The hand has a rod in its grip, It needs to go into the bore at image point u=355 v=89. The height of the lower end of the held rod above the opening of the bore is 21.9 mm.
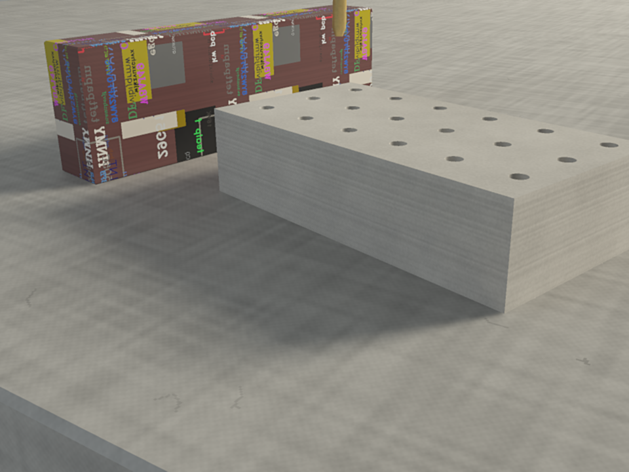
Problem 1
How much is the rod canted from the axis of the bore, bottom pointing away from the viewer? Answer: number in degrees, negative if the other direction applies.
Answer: -2
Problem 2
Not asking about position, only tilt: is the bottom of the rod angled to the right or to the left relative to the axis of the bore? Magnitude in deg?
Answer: 2 degrees left
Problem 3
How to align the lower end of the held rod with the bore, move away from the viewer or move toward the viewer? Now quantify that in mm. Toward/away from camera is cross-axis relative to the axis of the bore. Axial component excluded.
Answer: 6 mm away
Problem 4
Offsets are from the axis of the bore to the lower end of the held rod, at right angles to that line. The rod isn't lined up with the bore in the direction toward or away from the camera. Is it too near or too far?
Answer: Too near
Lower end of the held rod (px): (338, 36)
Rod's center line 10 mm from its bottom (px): (339, 8)
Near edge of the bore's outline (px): (355, 91)
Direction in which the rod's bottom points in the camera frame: [-0.01, 0.94, 0.34]
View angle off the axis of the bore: 78 degrees
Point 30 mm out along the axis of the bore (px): (355, 11)
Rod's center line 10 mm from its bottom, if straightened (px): (338, 8)
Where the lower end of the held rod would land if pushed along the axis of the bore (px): (339, 93)
